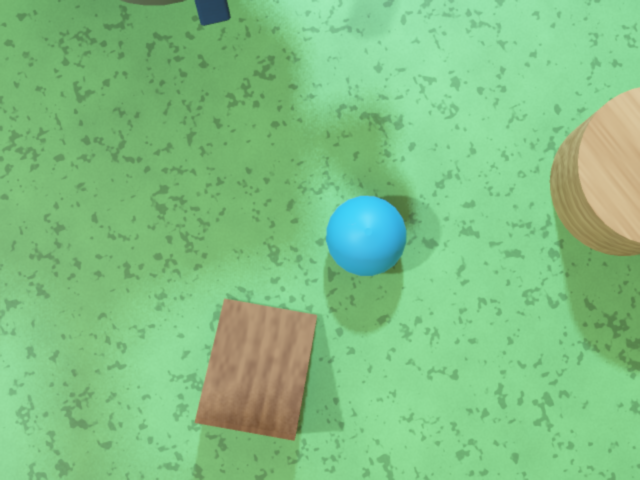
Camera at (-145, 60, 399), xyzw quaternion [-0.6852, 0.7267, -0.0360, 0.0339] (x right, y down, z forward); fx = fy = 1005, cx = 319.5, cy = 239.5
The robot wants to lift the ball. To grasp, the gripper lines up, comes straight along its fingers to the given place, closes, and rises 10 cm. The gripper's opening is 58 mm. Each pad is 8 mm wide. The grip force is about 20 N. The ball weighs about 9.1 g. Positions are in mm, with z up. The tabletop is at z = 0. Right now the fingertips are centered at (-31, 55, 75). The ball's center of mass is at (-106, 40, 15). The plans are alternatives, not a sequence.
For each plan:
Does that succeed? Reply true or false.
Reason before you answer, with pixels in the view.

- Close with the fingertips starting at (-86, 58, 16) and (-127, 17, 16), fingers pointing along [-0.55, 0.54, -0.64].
Open fingertips: (316, 186) and (431, 284)
Their height above the table: 16 mm
Way in: clear.
The fingers overlap it by 13 mm from their tips.
Width at the pads: 29 mm
Once gripped, the pads press on it about 10° from head-on.
Weight: about 9.1 g
Center of mass: (366, 236)
The pads can hold that.
Answer: true

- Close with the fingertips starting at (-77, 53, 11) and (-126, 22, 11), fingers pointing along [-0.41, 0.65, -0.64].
Open fingertips: (328, 162) and (416, 283)
Their height above the table: 11 mm
Way in: clear.
The fingers overlap it by 14 mm from their tips.
Width at the pads: 29 mm
Once gripped, the pads press on it about 20° from head-on.
Weight: about 9.1 g
Center of mass: (366, 236)
The pads can hold that.
Answer: true

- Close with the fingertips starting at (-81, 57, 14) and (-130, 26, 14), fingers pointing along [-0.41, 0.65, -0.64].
Open fingertips: (319, 173) and (407, 295)
Their height above the table: 14 mm
Way in: clear.
The fingers overlap it by 16 mm from their tips.
Width at the pads: 30 mm
Once gripped, the pads press on it head-on.
Weight: about 9.1 g
Center of mass: (366, 236)
The pads can hold that.
Answer: true

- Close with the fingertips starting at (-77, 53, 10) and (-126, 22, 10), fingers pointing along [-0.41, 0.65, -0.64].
Open fingertips: (328, 163) and (415, 284)
Their height above the table: 10 mm
Way in: clear.
The fingers overlap it by 14 mm from their tips.
Width at the pads: 29 mm
Once gripped, the pads press on it about 20° from head-on.
Weight: about 9.1 g
Center of mass: (366, 236)
The pads can hold that.
Answer: true
